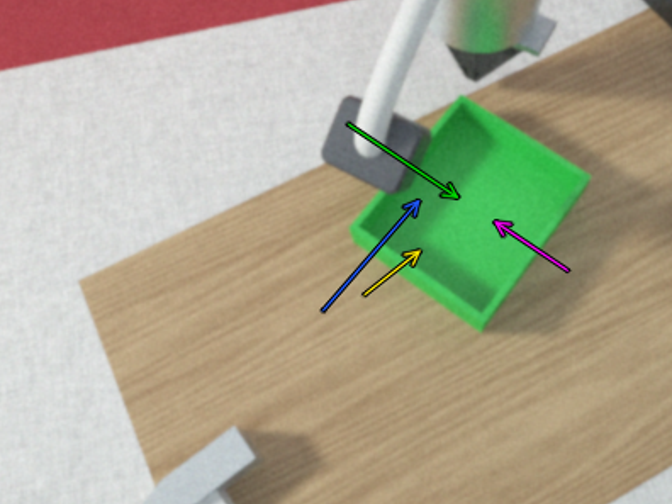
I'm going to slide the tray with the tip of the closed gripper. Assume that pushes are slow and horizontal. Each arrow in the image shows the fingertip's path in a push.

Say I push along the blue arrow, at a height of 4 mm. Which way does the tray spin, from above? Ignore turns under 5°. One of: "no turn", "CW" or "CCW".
CW
